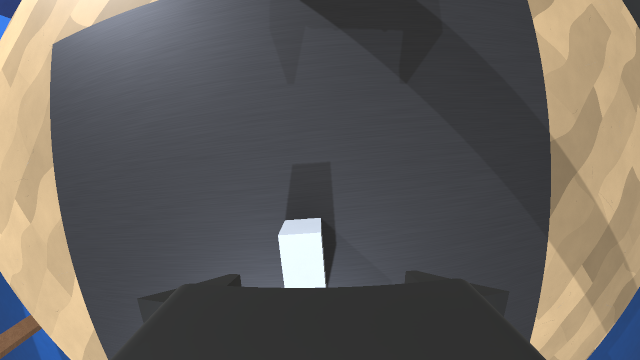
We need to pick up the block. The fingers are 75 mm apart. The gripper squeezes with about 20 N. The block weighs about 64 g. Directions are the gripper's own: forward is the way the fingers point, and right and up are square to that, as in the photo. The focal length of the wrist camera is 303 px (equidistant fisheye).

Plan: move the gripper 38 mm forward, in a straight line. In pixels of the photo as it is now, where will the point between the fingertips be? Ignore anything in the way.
(322, 257)

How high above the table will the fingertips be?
65 mm

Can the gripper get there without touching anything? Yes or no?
Yes

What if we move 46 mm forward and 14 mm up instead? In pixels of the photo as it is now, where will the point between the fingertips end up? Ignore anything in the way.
(322, 230)

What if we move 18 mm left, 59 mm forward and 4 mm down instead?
(294, 251)
